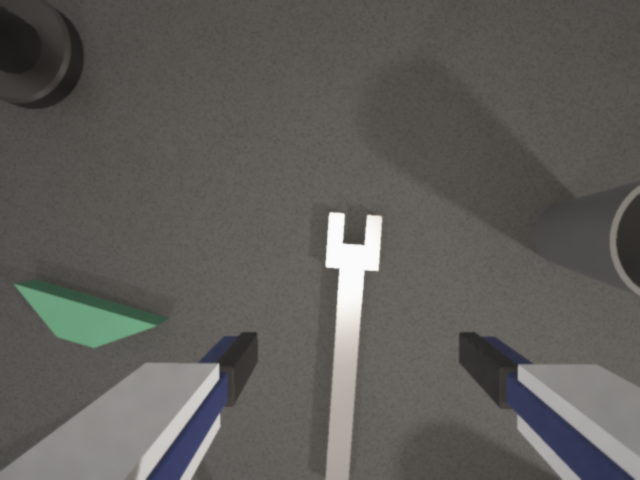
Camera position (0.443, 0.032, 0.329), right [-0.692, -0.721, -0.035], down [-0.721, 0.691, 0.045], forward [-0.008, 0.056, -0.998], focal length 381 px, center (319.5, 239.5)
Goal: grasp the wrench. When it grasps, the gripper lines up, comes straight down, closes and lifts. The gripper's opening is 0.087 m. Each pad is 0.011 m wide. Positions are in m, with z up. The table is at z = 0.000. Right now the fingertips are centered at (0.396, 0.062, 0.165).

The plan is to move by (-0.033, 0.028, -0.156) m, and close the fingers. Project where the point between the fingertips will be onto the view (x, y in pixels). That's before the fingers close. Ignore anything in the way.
(348, 337)

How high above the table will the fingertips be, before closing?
0.008 m

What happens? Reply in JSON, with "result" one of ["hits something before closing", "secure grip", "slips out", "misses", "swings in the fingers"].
{"result": "secure grip"}

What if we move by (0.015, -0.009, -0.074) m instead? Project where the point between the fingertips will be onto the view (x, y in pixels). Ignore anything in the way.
(343, 281)

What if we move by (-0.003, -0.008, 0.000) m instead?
(375, 338)
